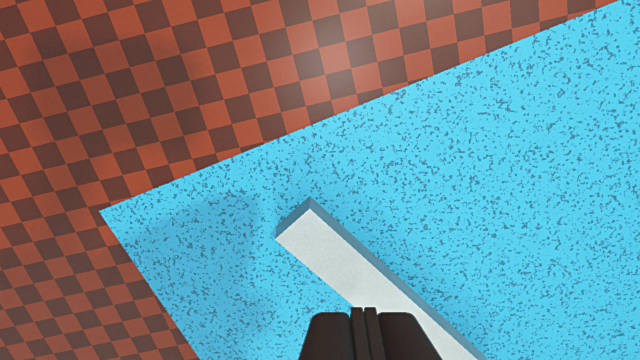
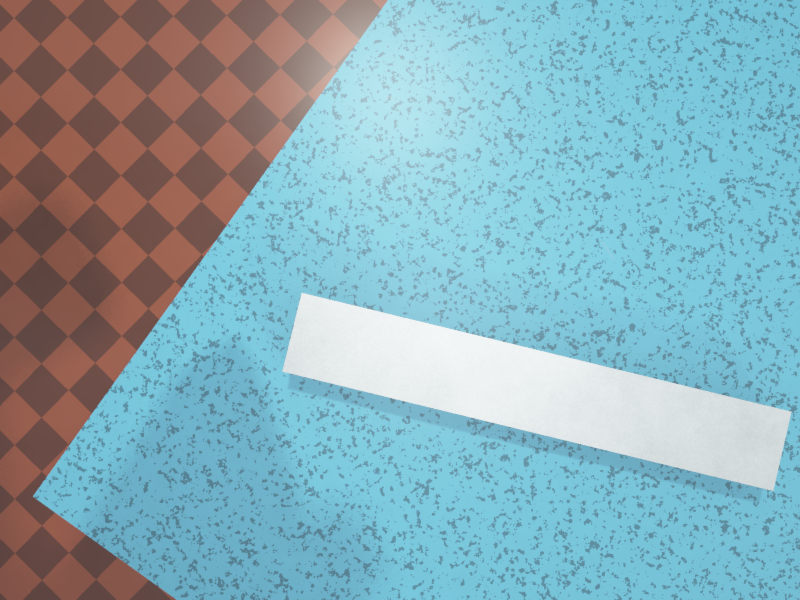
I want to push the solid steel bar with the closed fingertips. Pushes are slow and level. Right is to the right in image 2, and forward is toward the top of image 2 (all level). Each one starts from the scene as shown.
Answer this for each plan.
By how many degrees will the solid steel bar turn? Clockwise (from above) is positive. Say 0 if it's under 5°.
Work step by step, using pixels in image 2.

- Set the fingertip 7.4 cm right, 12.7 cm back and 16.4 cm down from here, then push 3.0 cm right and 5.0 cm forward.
Center of mass: (532, 389)
Path: (464, 512) to (550, 368)
Looking along the push, its line passes 0.1 cm right of the center of mass.
That leaves almost no lever to turn it.
Answer: 0

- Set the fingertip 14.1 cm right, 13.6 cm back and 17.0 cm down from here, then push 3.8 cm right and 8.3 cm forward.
Center of mass: (532, 389)
Path: (649, 532) to (752, 299)
Looking along the push, its line passes 6.0 cm right of the center of mass.
Pushing on the right turns it counterclockwise.
Answer: -37

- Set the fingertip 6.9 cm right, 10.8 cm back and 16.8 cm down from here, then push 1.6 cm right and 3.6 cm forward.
Center of mass: (532, 389)
Path: (448, 455) to (493, 352)
Looking along the push, its line passes 1.8 cm left of the center of mass.
Pushing on the left turns it clockwise.
Answer: 22
